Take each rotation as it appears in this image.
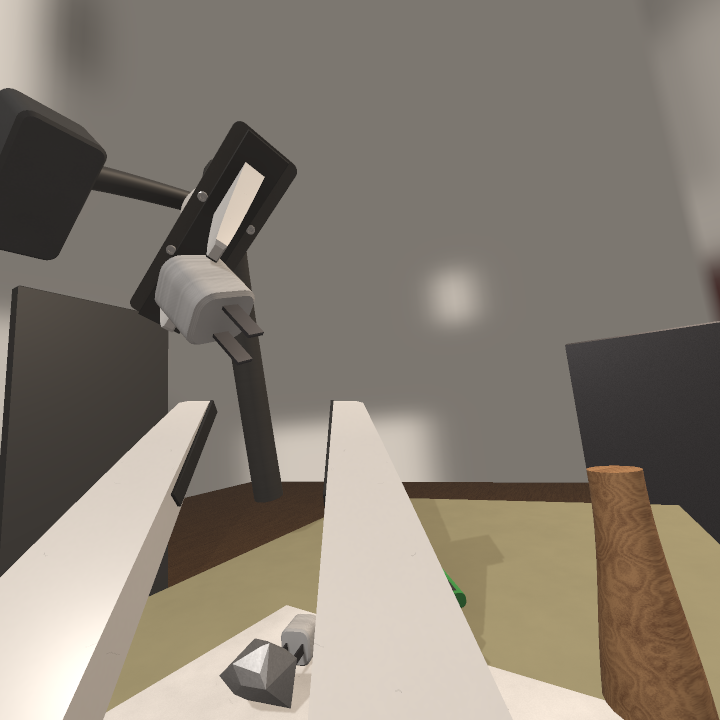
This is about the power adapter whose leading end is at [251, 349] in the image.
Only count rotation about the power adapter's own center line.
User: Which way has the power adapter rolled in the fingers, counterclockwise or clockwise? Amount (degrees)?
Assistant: Counterclockwise, 18°
